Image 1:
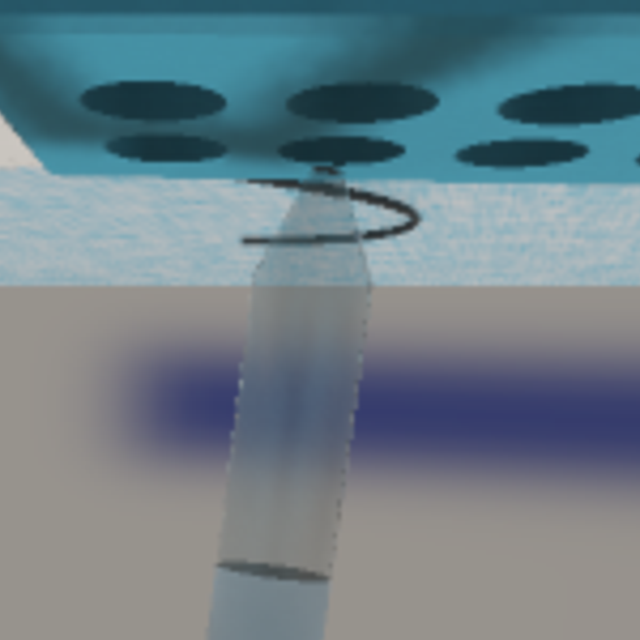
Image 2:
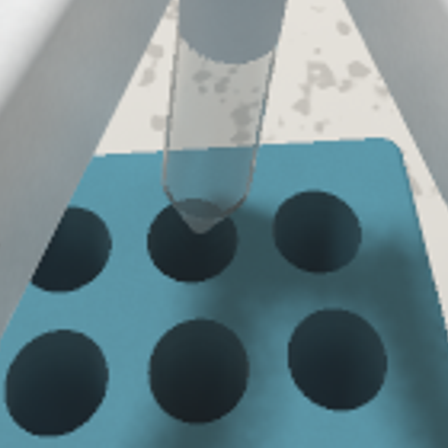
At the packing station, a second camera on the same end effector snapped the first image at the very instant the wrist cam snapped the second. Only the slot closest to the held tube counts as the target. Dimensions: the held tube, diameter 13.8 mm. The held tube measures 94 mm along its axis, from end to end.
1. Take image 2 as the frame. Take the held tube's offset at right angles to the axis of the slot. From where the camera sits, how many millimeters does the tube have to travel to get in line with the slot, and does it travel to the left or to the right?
1 mm, to the left
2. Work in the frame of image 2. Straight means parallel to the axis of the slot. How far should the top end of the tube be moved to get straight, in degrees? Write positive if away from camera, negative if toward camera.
+2°
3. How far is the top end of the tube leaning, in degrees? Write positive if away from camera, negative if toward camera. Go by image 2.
-2°
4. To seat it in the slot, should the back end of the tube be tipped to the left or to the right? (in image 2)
left
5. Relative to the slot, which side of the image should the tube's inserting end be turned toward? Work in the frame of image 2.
Right
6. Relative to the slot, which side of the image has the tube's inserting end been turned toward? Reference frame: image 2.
Left
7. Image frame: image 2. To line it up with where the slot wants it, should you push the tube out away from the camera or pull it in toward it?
Pull in
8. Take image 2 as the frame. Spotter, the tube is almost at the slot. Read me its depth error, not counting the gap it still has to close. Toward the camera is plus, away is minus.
-2 mm
